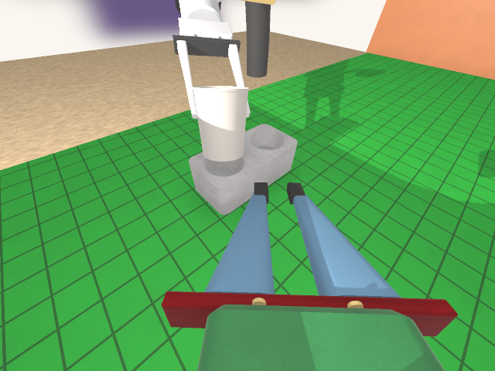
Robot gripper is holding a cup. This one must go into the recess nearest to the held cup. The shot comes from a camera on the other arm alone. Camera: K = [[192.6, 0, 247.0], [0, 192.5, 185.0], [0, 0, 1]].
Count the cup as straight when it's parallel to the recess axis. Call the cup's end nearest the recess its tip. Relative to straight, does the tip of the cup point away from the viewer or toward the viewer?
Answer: toward

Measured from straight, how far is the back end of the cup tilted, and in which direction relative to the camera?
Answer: 17.0°, away from the camera

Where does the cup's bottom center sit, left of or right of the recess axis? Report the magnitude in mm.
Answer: 0 mm
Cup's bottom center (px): (223, 153)
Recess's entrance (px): (224, 162)
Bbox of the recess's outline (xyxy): [203, 150, 244, 176]
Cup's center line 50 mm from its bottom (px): (222, 115)
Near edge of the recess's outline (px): (225, 176)
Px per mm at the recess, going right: 0.7
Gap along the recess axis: 12 mm
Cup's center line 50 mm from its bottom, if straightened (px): (220, 119)
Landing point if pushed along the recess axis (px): (224, 160)
